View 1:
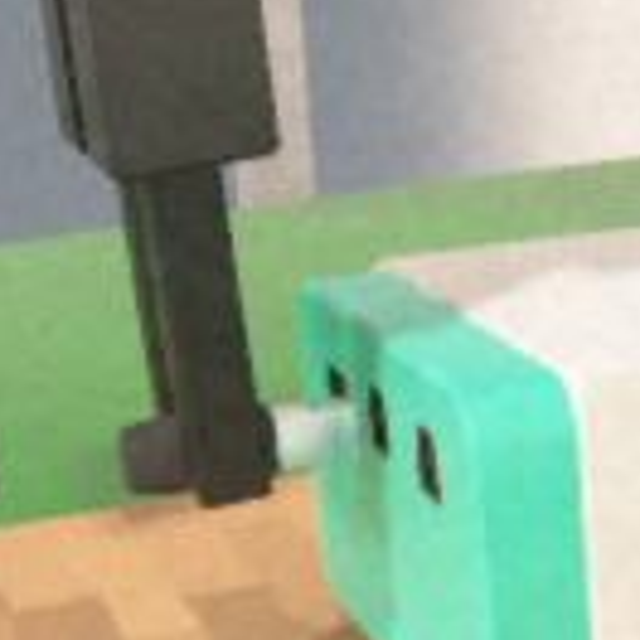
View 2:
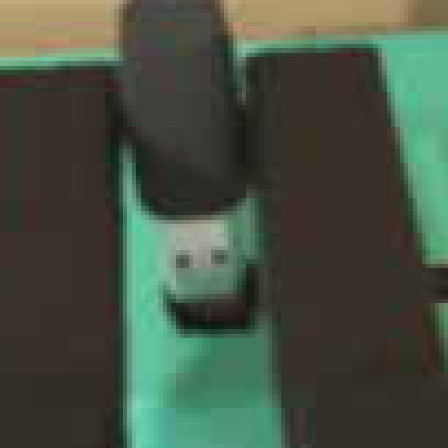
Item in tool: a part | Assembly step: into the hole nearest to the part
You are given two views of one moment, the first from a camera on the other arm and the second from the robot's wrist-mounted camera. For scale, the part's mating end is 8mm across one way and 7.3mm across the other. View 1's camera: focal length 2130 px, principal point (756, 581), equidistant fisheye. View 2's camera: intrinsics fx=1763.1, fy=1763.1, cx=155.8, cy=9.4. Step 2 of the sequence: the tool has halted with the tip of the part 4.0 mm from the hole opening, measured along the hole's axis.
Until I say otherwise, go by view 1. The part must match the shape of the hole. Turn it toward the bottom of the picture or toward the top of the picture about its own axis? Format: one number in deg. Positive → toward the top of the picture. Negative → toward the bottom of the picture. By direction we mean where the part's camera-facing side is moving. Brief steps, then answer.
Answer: Across its tip, its midline runs from (351, 401) to (354, 452)
Matched to the hole, that would run from (351, 401) to (354, 452)
So it's rolled about 0°
Answer: 0
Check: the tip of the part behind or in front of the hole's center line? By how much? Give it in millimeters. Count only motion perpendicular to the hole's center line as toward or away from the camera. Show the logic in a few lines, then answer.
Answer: View 1: tip at (352, 426), hole at (378, 421)
View 2: tip at (203, 270), hole at (215, 297)
Let g be the gap along the axis, d the offset away from view 1's camera, and s the offset downward in view 1
s ≈ 0.2 mm
In view 1 it looks 3.7 mm out along the axis: 0.97 g + 0.22 d = 3.7
In view 2 it looks -1.0 mm across the axis (right is positive): 0.96 d - 0.27 s = -1.0
Solving: g = 4.0 mm, d = -1.0 mm
Answer: 1.0 mm in front
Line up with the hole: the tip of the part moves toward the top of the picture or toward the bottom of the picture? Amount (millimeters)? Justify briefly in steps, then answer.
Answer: Tip at (352, 426), hole at (378, 421)
Gap along the axis ≈ 4.0 mm
Pushed straight in, it lands at (380, 422)
Its miss has a component of 1.4 px toward the bottom of the picture
Scale that way ≈ 7.17 px/mm
Offset = 1.4 / 7.17 = 0.2 mm
Answer: 0.2 mm up
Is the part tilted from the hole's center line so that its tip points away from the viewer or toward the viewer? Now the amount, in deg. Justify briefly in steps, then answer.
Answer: If it were straight, the part would be seen about 78° from end-on
It's seen about 75° from end-on
Its back end leans 78 - 75 = 3° toward the viewer, so its tip points away from the viewer
Answer: 3° away
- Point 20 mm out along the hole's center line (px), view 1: (239, 443)
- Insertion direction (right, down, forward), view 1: [0.91, -0.17, 0.38]
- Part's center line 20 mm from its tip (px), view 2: (184, 121)
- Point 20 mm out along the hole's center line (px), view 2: (207, 149)
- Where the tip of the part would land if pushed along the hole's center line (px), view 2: (205, 298)
